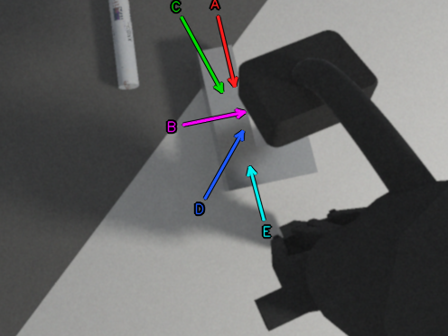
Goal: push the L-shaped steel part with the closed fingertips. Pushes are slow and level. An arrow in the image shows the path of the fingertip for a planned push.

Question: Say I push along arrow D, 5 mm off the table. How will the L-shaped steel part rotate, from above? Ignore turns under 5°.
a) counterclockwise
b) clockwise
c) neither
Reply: a
